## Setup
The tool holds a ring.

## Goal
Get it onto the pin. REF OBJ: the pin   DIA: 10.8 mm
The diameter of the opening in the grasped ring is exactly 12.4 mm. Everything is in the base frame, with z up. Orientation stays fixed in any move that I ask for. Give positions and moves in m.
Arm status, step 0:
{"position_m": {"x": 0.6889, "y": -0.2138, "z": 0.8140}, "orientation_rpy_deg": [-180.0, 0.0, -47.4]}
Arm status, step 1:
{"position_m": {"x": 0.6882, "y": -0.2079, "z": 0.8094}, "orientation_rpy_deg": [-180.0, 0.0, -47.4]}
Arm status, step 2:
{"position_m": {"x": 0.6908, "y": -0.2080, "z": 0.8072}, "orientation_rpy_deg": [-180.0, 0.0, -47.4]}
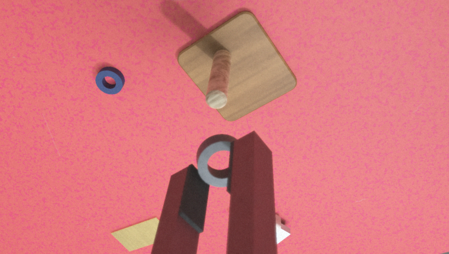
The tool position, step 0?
{"x": 0.6889, "y": -0.2138, "z": 0.8140}

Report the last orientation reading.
[-180.0, 0.0, -47.4]

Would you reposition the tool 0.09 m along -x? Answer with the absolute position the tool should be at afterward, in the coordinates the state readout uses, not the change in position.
{"x": 0.6008, "y": -0.2080, "z": 0.8072}
